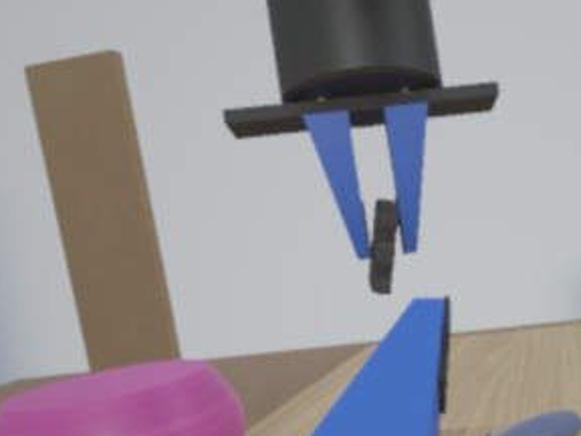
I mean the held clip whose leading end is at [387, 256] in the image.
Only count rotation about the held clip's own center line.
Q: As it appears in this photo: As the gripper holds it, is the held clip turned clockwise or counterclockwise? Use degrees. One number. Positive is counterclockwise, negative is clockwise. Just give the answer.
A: -13.5
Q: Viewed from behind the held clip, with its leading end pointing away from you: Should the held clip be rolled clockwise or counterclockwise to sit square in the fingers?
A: clockwise
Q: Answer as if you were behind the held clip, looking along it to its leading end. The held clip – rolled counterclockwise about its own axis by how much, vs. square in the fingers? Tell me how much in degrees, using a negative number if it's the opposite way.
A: 13.5
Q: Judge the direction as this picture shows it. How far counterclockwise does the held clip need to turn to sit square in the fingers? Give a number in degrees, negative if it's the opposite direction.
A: 13.5
